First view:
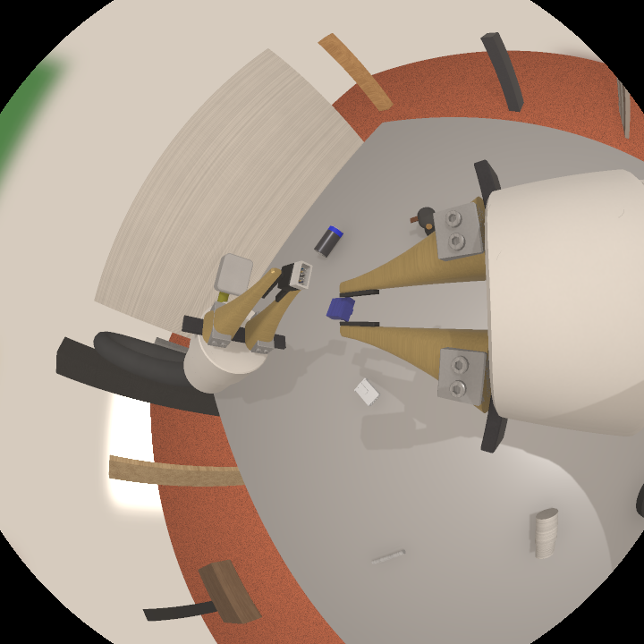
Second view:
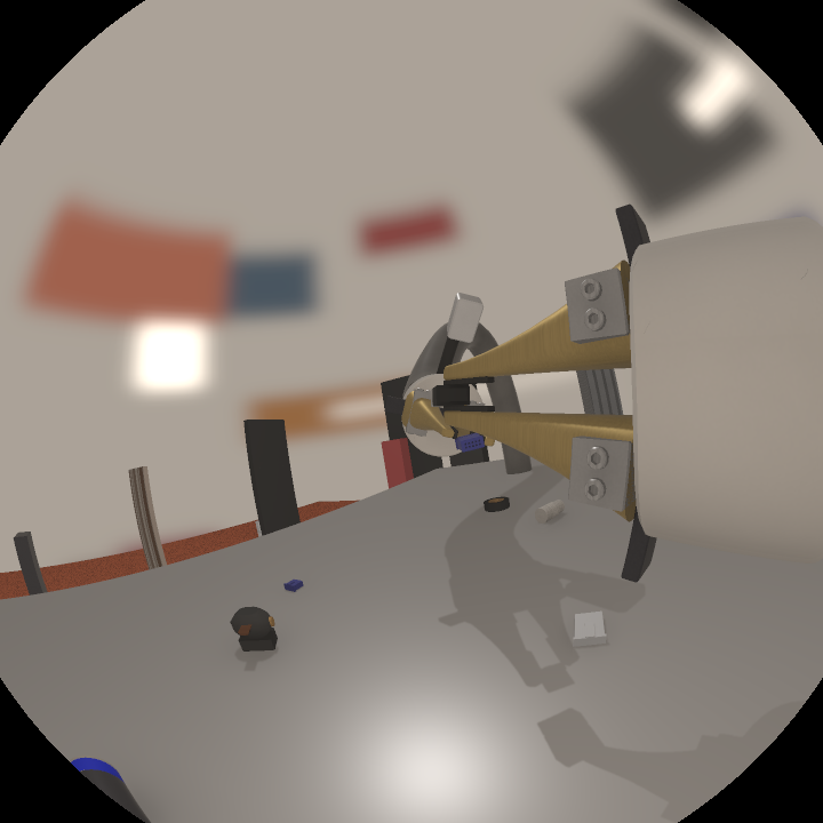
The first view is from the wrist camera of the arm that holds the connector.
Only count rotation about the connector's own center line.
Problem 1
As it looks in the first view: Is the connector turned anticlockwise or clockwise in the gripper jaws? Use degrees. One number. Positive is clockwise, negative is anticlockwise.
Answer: 25
